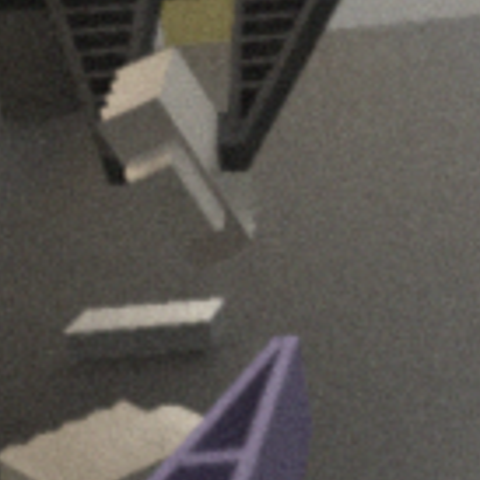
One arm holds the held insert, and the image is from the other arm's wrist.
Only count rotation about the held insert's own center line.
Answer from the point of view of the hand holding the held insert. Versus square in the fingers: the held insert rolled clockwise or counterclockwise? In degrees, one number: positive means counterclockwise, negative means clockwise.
-20.9
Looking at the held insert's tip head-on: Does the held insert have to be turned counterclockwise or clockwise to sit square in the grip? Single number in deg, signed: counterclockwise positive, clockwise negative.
-20.9
